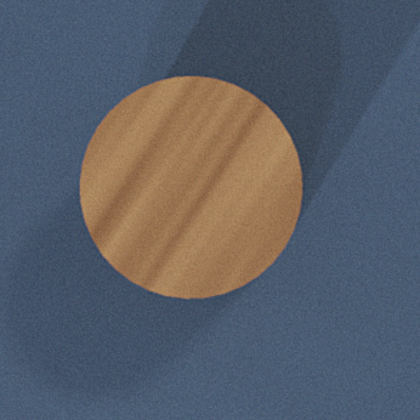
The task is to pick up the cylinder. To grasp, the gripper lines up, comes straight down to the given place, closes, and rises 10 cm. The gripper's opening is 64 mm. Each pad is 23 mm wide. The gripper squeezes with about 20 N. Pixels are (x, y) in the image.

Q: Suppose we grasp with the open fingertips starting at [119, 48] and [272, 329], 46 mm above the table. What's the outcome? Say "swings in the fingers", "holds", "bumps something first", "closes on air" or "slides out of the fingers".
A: holds
